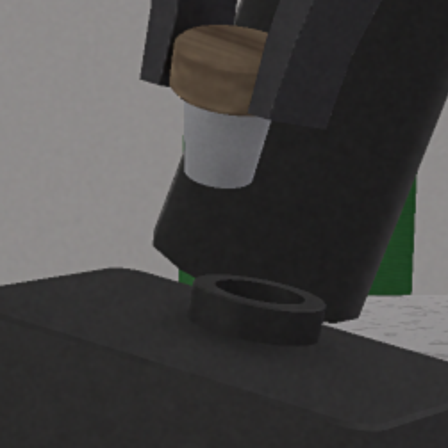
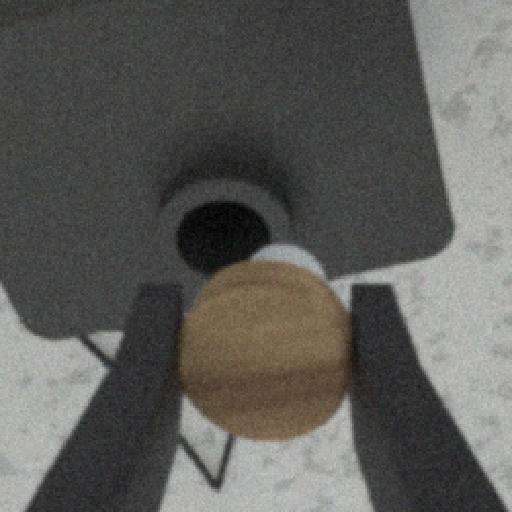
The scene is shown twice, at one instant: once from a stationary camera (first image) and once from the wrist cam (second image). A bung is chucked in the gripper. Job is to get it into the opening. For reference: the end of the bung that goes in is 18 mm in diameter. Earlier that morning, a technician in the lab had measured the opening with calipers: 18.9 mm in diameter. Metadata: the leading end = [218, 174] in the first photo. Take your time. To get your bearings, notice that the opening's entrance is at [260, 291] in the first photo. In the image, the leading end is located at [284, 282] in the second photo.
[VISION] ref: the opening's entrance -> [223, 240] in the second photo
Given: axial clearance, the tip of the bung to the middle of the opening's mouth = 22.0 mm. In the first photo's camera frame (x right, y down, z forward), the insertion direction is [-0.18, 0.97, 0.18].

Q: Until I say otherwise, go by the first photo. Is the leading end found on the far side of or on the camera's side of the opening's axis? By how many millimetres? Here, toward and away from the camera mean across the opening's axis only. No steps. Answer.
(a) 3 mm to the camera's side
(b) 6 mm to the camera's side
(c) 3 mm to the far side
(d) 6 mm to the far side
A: c
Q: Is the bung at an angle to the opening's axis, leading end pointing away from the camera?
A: Yes
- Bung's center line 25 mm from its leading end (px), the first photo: [234, 61]
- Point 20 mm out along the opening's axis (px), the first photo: [278, 197]
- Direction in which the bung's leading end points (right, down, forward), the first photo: [-0.12, 0.90, 0.41]
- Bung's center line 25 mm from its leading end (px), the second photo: [264, 357]
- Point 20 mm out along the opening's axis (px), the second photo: [218, 305]
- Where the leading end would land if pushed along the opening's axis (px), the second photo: [282, 212]
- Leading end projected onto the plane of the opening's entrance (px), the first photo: [199, 277]
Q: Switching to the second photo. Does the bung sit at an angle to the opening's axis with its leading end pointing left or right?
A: Right
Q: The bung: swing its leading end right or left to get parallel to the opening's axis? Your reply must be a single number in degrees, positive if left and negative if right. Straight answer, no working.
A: 8
